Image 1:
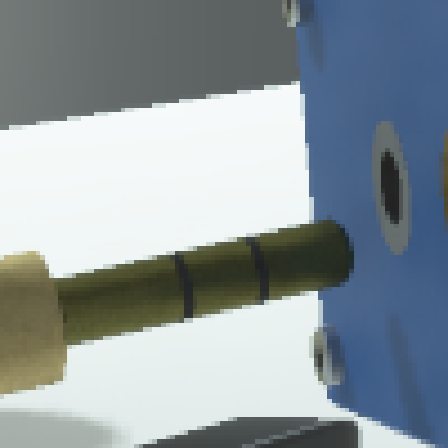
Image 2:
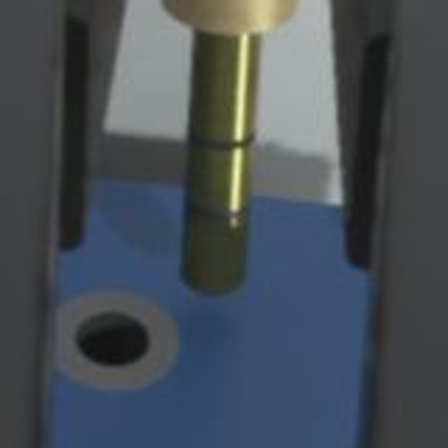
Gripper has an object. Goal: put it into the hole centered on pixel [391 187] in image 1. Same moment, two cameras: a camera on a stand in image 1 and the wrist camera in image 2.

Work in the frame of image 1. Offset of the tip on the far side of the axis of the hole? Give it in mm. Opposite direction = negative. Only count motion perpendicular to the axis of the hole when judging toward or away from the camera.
9.3
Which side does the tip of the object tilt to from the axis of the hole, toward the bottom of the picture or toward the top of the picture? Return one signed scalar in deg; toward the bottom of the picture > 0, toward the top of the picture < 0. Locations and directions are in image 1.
-5
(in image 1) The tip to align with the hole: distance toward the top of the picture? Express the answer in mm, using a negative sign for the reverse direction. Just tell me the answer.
5.1
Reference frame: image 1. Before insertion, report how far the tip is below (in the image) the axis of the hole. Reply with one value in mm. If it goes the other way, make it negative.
5.1
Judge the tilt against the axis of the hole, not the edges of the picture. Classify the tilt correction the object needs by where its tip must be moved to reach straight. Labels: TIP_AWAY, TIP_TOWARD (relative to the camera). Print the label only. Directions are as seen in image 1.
TIP_TOWARD
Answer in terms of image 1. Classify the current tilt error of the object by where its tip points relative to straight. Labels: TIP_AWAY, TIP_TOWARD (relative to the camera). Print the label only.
TIP_AWAY
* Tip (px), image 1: (345, 249)
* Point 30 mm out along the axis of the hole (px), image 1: (79, 224)
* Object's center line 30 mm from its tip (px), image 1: (46, 316)
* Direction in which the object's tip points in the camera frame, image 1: [0.93, -0.12, 0.34]
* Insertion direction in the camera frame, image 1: [0.96, -0.05, 0.27]
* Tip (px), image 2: (212, 282)
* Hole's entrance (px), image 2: (112, 339)
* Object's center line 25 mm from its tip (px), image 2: (226, 50)
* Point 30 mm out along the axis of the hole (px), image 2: (141, 71)
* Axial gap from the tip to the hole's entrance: 2.6 mm
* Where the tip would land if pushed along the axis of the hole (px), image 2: (209, 303)
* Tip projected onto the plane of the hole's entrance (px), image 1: (372, 246)
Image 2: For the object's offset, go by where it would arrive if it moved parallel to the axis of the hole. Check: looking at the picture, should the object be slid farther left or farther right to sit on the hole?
Farther left
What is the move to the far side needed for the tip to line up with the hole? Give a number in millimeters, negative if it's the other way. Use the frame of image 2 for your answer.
-6.2
